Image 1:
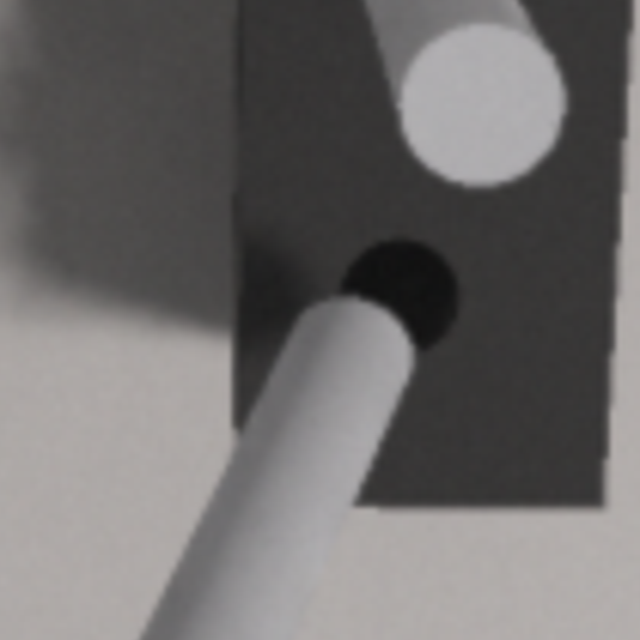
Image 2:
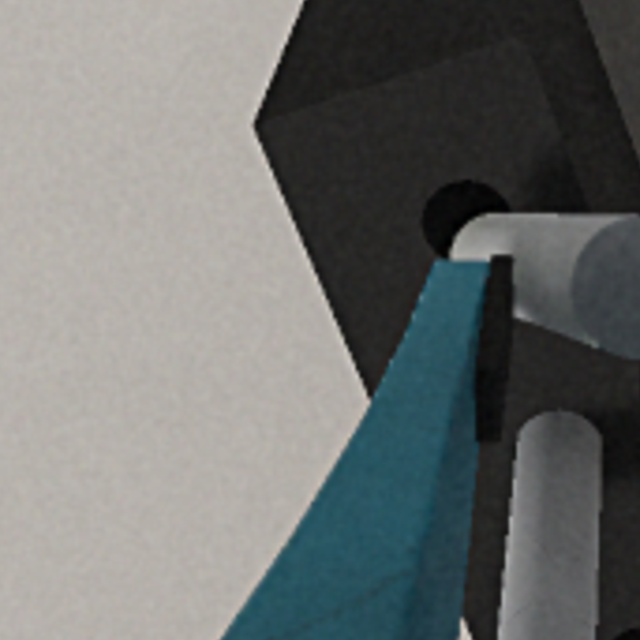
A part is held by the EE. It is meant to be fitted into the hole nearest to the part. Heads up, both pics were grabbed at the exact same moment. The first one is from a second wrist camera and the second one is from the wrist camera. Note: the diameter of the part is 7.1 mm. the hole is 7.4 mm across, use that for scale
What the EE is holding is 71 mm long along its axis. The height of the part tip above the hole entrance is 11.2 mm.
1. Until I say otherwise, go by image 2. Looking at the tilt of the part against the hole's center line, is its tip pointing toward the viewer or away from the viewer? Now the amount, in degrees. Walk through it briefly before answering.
Tip at (496, 259)
50 mm back along its center line: (584, 276)
If it were straight, that would be at (451, 591)
The difference has a component of 298.3 px toward the viewer
At about 15.45 px/mm, that's 298.3 / 15.45 = 19.3 mm
Its rear end leans asin(19.3 / 50) = 23° that way, so its tip points away from the viewer
=> away, 23°

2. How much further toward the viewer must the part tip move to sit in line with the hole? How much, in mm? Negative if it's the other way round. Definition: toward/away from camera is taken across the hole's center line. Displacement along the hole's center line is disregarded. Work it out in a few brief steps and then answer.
Image 2: tip at (496, 259), hole at (467, 223)
Image 1: tip at (351, 351), hole at (399, 298)
Let g be the gap along the axis, d the offset away from image 2's camera, and s the offset to the right in image 2
s ≈ 2.7 mm
In image 2 it looks 2.4 mm out along the axis: 0.38 g + 0.92 d - 0.02 s = 2.4
In image 1 it looks 2.4 mm out along the axis: 0.25 g - 0.71 d - 0.66 s = 2.4
Solving: g = 11.2 mm, d = -2.0 mm
=> -2.0
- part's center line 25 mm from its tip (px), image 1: (236, 597)
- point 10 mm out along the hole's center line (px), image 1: (408, 339)
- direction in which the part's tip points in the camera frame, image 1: [0.27, -0.58, 0.77]
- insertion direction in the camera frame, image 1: [0.00, -0.33, 0.94]
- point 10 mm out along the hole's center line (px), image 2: (459, 271)
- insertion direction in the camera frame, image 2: [0.00, -0.34, 0.94]
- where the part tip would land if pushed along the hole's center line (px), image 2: (504, 205)
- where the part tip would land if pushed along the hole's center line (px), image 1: (344, 304)
